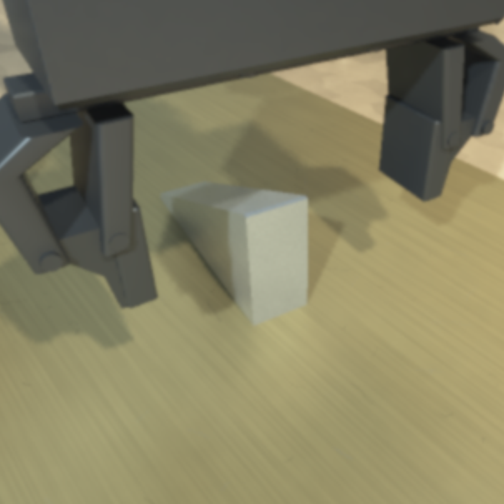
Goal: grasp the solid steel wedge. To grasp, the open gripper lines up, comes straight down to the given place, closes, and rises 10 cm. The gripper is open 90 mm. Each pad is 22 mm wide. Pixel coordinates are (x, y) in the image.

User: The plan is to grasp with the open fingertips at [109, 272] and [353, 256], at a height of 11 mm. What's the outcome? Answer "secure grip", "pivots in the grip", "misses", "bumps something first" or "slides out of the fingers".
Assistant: secure grip
